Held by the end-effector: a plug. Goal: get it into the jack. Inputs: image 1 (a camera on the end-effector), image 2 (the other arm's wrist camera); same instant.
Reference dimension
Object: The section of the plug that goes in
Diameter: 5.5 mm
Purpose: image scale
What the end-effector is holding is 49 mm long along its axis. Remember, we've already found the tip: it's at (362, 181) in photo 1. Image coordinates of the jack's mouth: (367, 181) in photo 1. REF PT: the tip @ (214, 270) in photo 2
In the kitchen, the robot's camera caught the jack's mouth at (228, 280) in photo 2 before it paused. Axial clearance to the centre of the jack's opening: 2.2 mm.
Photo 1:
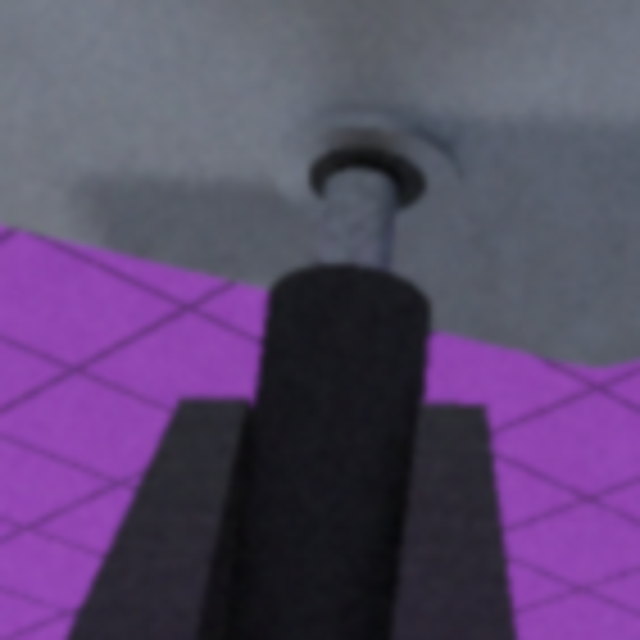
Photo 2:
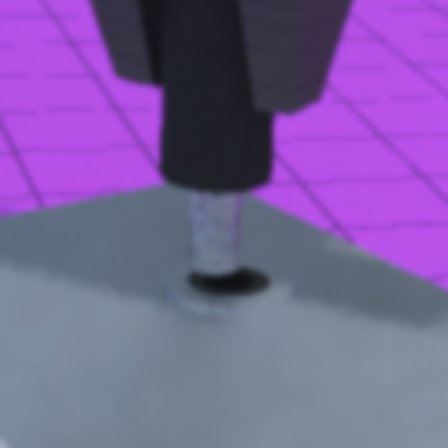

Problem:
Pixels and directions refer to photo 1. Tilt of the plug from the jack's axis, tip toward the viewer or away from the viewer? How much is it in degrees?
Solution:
0°

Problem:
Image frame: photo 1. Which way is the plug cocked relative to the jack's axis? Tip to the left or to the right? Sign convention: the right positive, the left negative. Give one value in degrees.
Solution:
0

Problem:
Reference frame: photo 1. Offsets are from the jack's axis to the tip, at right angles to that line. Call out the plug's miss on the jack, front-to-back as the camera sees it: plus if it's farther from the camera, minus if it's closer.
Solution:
-3 mm

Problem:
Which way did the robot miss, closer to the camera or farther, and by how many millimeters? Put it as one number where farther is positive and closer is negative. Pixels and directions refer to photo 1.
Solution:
-3 mm

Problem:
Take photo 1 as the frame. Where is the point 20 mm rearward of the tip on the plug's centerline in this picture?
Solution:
(338, 416)

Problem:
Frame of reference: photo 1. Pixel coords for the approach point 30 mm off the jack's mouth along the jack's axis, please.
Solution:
(331, 536)

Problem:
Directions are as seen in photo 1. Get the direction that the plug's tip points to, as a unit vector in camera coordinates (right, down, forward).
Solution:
[0.01, -0.85, 0.53]

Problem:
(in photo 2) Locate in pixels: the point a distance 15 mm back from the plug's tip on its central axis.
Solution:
(217, 138)

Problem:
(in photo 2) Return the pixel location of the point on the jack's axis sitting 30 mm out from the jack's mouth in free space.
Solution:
(235, 12)

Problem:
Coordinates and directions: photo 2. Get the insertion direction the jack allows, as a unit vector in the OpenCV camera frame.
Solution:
[-0.08, 0.89, 0.45]

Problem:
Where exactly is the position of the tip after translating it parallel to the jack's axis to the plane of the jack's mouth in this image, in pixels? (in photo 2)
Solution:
(213, 289)

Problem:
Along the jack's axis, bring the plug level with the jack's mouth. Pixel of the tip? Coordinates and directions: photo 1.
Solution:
(364, 157)

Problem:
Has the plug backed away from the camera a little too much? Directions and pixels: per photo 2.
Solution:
No

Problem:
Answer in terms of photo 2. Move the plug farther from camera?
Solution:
Yes
